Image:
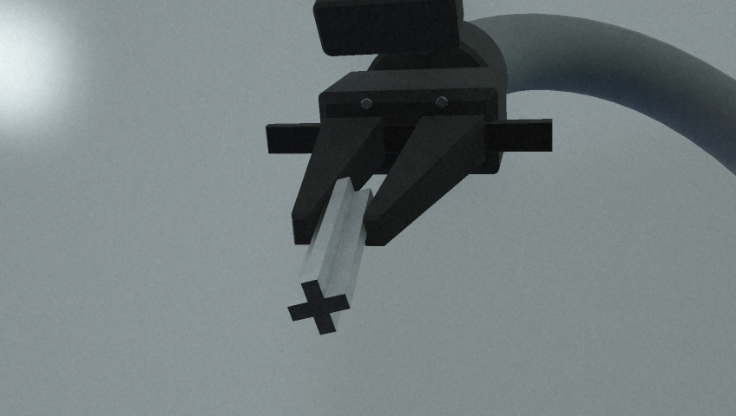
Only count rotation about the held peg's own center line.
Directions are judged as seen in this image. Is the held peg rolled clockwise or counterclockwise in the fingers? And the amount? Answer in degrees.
counterclockwise, 12°

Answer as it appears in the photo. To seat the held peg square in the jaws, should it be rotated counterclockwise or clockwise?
clockwise

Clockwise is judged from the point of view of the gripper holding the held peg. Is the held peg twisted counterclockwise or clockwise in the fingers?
clockwise
